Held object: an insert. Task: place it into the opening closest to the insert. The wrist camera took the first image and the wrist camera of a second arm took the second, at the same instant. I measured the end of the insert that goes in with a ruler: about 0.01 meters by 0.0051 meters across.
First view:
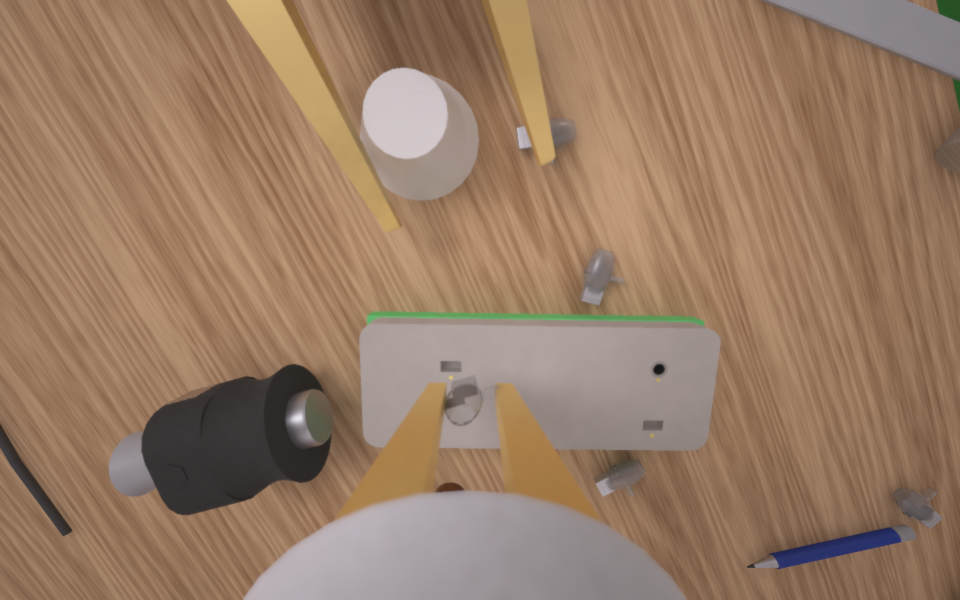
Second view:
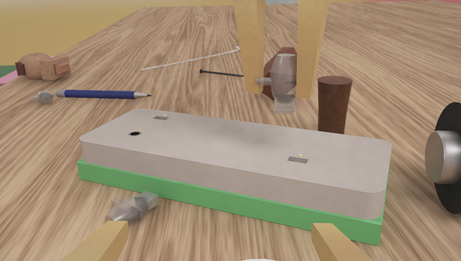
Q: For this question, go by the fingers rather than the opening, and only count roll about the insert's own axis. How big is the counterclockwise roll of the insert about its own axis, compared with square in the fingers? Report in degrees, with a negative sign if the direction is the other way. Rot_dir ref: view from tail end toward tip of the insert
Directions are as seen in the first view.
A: 18

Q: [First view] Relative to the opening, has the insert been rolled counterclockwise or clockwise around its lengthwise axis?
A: Counterclockwise

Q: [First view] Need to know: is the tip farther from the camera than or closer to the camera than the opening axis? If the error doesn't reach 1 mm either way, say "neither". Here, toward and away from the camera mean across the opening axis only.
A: Closer
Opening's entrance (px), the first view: (451, 366)
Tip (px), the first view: (465, 383)
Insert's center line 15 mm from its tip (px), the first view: (463, 399)
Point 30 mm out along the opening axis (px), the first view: (446, 391)
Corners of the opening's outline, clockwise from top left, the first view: (440, 361), (461, 361), (461, 372), (440, 371)
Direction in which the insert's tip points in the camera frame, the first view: [0.00, -0.17, 0.98]
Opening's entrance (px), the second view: (297, 159)
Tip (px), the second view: (283, 111)
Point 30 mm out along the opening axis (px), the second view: (300, 106)
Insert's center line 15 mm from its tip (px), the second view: (285, 83)
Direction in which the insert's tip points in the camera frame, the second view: [0.01, 0.93, 0.37]
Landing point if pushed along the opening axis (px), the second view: (282, 159)
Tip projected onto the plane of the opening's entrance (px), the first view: (466, 362)
